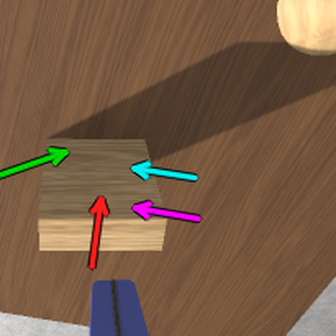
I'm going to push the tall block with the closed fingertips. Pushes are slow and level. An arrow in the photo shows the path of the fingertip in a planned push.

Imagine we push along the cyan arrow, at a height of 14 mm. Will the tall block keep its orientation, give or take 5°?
Yes
